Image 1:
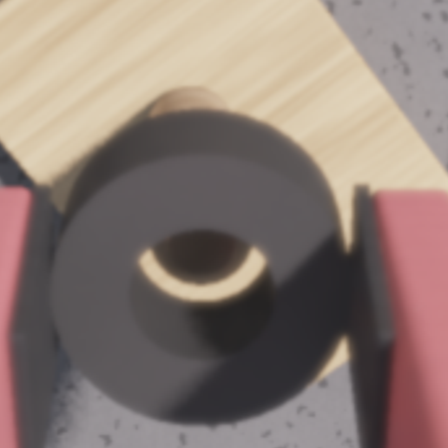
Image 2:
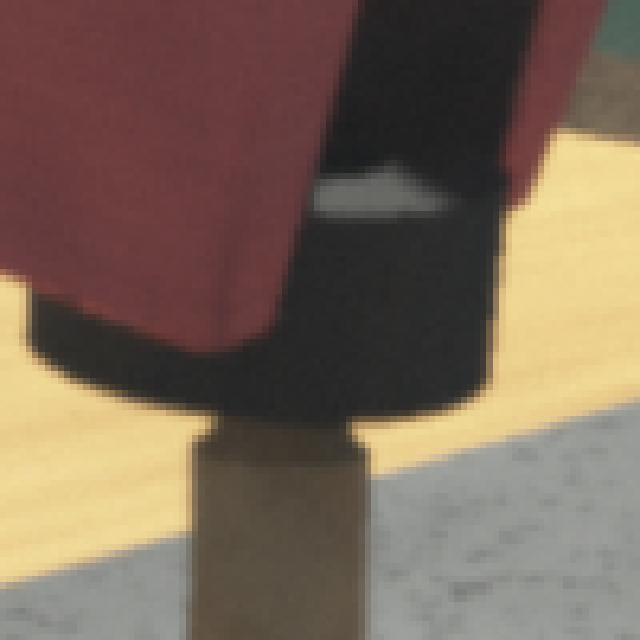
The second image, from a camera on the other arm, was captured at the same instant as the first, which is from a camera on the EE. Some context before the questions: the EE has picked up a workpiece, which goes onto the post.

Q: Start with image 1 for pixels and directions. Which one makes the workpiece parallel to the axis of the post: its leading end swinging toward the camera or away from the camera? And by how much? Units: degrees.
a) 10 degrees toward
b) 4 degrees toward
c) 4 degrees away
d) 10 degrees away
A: c

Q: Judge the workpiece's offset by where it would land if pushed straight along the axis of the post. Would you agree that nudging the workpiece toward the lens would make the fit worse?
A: Yes

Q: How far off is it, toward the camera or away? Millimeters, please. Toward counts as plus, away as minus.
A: +2 mm

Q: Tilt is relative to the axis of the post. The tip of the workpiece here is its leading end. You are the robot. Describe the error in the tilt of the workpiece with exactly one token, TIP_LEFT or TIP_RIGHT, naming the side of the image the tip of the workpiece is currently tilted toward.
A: TIP_RIGHT

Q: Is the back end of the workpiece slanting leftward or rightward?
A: It slants leftward.
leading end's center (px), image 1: (202, 239)
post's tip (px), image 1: (202, 243)
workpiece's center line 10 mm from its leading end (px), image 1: (202, 283)
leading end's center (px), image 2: (258, 360)
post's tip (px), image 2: (281, 415)
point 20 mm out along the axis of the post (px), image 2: (288, 79)
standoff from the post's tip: 3 mm
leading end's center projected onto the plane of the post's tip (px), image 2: (257, 412)
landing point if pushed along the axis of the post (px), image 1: (201, 229)

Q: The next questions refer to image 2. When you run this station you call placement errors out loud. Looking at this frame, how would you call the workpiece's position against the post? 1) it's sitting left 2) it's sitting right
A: 1

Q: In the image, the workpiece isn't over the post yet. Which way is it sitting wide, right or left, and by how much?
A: Left, 1 mm
